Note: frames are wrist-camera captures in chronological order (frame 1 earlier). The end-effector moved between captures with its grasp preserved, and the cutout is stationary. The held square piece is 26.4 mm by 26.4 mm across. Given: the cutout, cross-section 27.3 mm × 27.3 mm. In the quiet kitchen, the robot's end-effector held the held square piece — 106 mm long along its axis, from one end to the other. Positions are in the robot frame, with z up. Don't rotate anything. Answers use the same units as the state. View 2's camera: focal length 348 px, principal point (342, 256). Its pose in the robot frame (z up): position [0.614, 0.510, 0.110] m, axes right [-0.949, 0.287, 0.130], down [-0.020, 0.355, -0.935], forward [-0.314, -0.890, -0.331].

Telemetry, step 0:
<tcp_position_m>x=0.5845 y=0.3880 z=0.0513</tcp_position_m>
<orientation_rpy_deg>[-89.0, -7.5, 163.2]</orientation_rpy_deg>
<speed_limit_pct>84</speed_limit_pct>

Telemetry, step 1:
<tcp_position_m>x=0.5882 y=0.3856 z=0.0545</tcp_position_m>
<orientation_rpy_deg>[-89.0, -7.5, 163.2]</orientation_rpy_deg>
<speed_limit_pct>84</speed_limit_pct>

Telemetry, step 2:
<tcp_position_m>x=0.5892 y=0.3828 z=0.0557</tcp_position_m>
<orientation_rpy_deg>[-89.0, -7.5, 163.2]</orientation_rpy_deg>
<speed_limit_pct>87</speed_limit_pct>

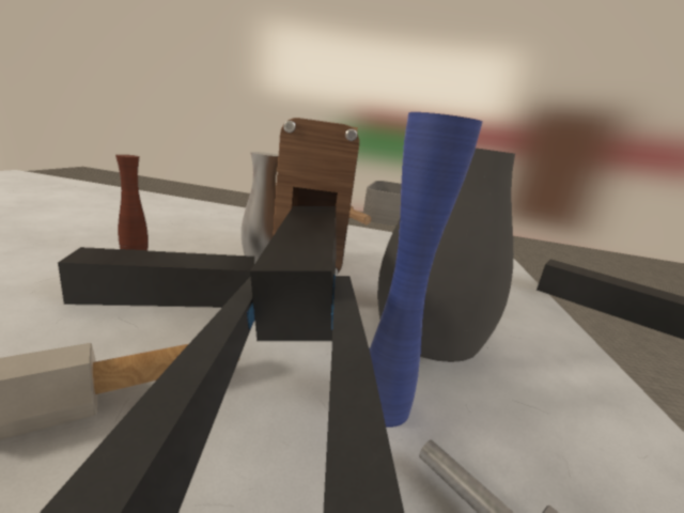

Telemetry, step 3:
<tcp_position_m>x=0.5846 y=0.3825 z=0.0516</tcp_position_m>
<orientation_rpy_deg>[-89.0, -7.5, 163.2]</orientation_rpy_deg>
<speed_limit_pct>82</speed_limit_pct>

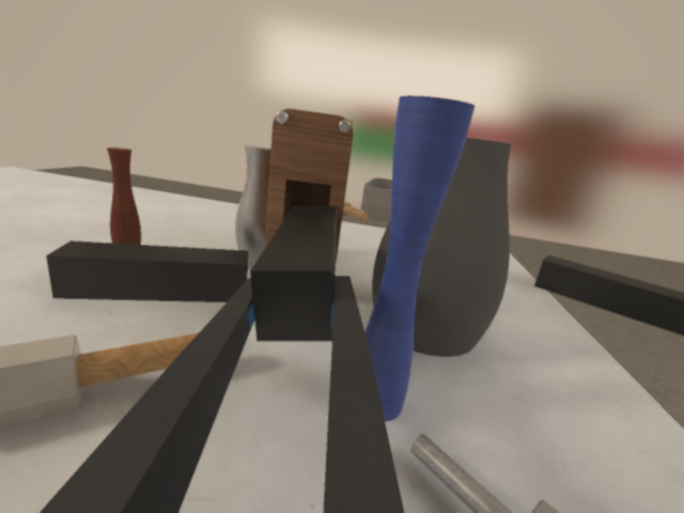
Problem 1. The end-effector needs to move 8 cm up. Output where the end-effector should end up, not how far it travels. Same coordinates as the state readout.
x=0.5846 y=0.3825 z=0.1316
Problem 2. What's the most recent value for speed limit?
82%
